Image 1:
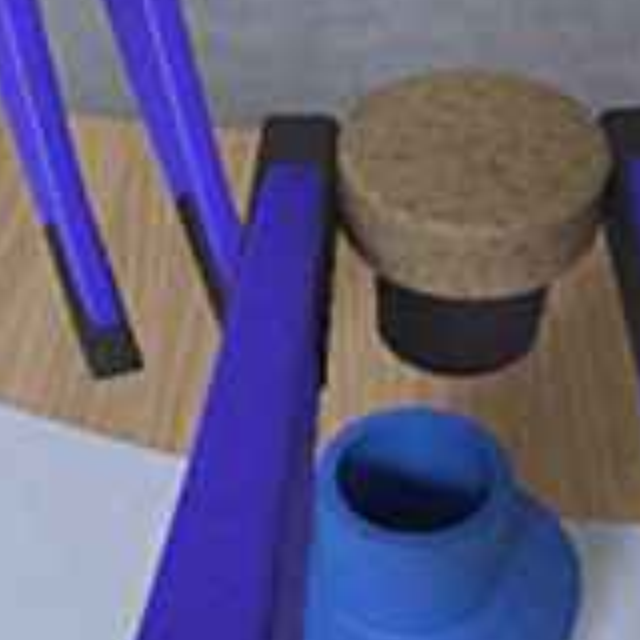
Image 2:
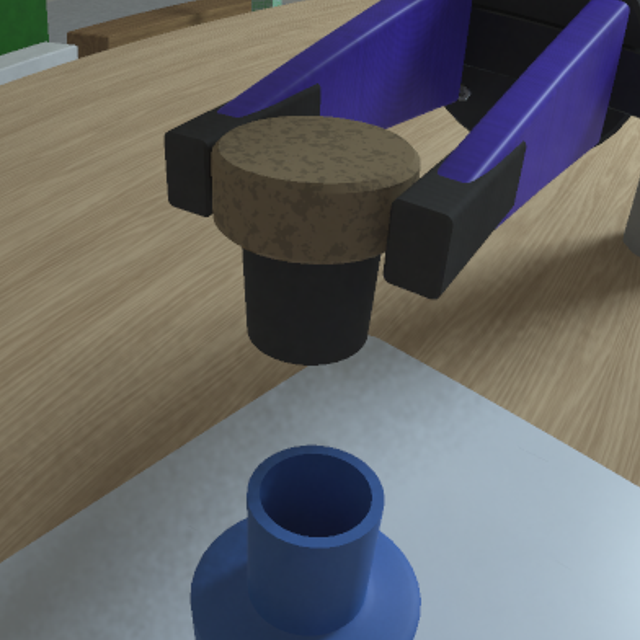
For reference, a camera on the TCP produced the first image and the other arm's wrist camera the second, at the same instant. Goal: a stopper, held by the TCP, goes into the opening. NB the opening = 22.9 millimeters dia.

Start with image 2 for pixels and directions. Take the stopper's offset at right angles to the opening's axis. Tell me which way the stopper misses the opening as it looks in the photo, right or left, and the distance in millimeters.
Left, 4.0 millimeters

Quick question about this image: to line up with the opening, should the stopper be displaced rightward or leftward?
It should be displaced rightward.

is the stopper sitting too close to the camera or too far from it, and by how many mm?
too far from the camera, 1.9 mm

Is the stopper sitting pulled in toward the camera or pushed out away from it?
Pushed out away from the camera, 1.9 mm.

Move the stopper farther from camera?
No
